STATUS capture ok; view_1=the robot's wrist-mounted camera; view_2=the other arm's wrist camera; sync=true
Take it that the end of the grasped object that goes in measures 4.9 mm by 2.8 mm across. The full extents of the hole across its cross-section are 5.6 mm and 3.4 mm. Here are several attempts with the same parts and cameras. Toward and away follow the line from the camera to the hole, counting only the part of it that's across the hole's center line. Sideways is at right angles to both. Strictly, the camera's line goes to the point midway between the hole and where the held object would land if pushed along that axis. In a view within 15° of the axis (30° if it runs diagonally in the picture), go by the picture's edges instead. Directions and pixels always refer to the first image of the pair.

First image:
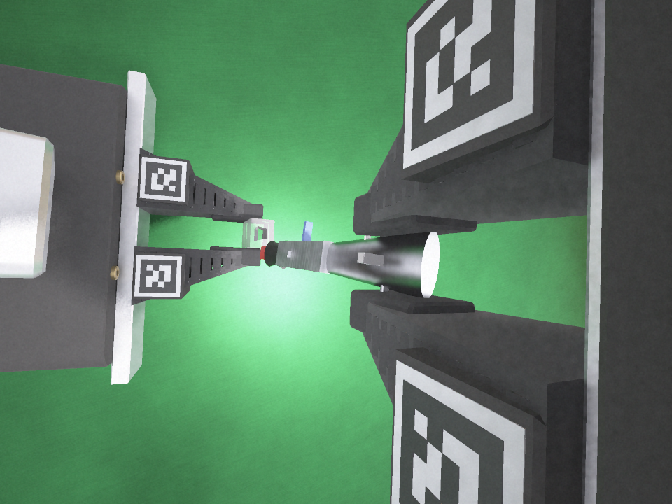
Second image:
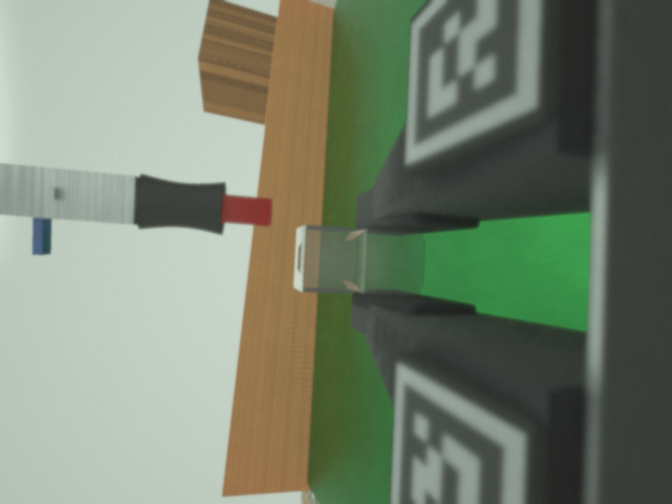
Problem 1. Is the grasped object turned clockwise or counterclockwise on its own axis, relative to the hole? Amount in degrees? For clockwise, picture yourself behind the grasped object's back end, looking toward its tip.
clockwise, 5°

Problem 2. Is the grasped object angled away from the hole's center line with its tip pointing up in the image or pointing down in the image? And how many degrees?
up, 1°

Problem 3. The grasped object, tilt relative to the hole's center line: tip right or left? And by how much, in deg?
left, 7°

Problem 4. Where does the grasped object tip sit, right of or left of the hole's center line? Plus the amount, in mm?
left, 0.5 mm

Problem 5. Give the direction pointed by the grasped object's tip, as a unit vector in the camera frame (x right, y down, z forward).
[-0.50, -0.02, 0.86]

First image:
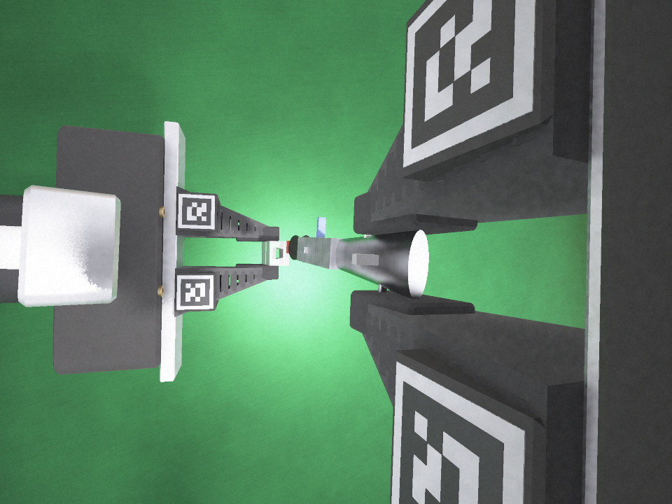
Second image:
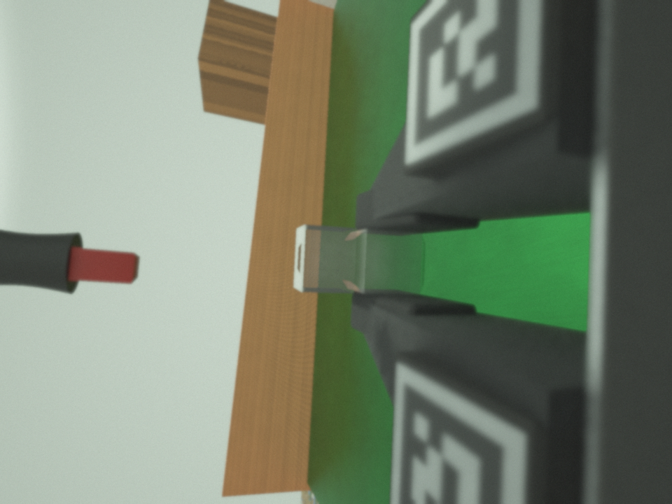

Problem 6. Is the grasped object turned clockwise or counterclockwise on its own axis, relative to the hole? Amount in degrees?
clockwise, 2°

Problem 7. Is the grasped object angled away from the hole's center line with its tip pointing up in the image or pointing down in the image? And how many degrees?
up, 3°

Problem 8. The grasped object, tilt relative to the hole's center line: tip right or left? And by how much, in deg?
0°

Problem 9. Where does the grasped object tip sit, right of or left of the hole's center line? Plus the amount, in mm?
left, 1.5 mm

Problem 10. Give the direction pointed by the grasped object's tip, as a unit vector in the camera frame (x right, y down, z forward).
[-0.37, -0.05, 0.93]

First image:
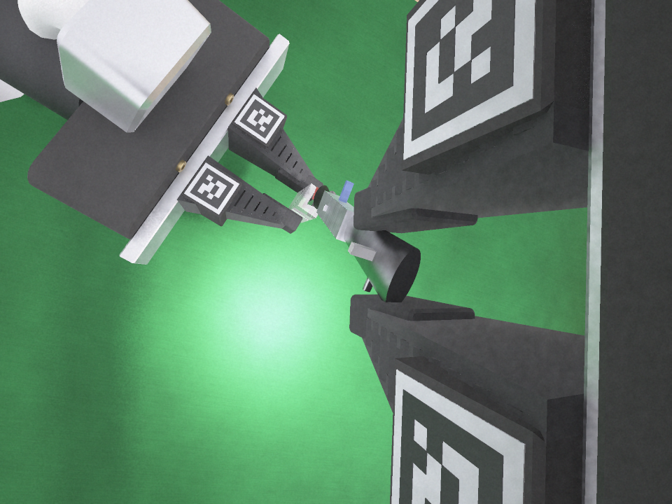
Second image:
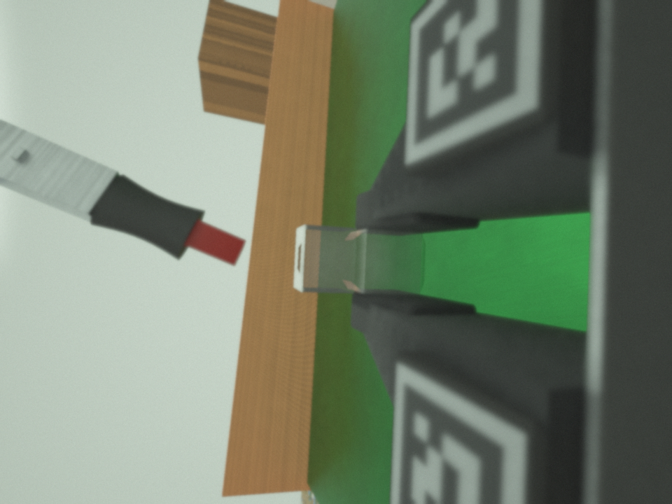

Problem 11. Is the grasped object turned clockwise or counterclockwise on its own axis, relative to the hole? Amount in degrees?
counterclockwise, 16°

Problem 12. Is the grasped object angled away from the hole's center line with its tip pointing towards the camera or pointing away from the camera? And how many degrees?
away, 17°

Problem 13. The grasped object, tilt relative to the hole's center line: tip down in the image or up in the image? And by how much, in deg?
up, 13°

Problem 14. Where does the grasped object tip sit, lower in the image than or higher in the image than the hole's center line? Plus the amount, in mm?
higher, 1.8 mm

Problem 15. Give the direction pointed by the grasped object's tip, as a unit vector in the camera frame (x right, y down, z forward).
[-0.21, -0.32, 0.92]

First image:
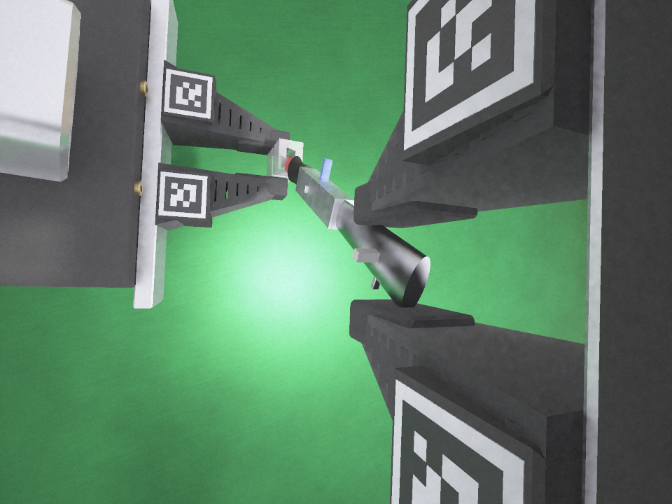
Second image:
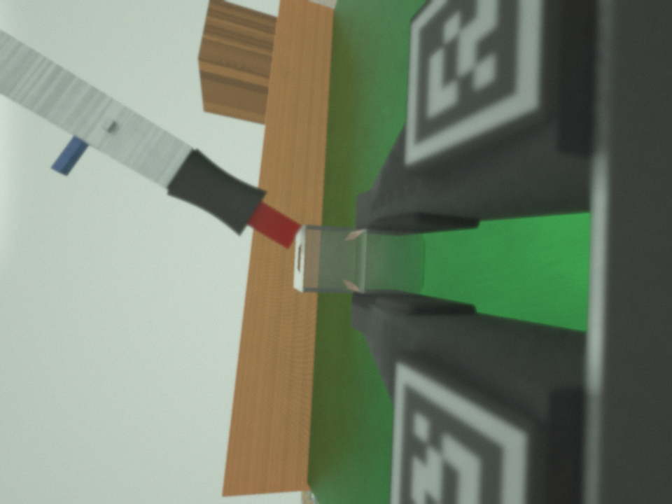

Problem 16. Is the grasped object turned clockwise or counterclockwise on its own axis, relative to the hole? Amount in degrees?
0°

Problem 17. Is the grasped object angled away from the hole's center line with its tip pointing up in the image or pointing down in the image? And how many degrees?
up, 27°

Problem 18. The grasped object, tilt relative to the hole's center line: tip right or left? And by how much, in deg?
left, 1°

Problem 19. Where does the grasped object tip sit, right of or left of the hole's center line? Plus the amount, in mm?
left, 1.0 mm

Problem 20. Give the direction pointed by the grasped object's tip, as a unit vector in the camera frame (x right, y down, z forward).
[-0.36, -0.45, 0.82]

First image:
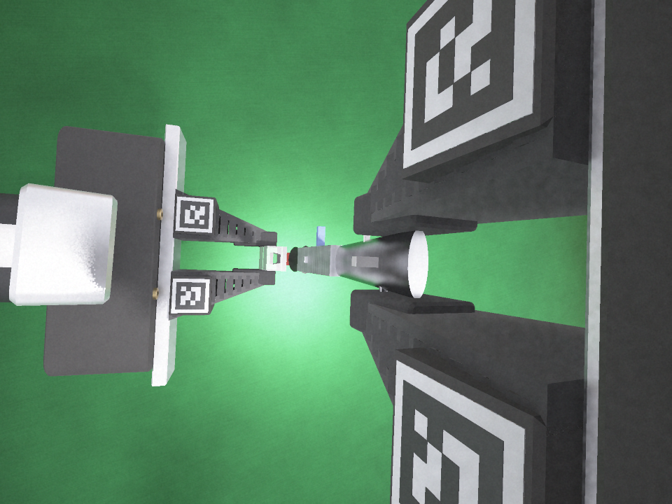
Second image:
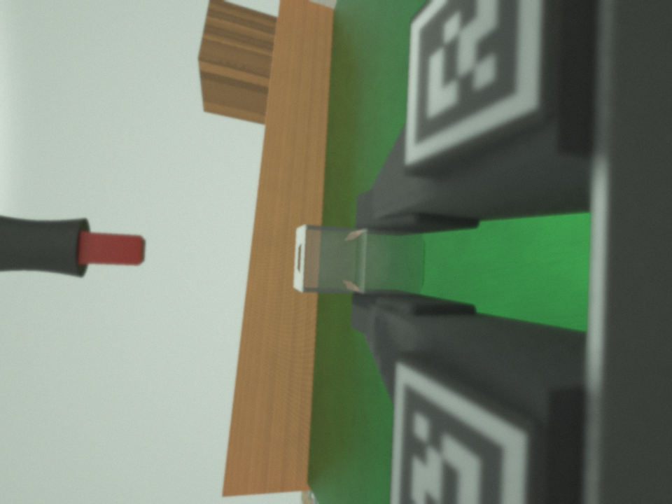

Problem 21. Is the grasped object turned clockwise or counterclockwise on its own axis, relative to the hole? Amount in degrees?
0°

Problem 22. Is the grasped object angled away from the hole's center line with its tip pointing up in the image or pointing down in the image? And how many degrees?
0°

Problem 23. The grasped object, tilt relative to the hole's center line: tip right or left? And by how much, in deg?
0°

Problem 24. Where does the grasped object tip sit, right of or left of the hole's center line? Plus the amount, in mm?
0.0 mm

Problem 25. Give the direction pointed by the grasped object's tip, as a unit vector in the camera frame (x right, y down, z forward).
[-0.37, 0.01, 0.93]
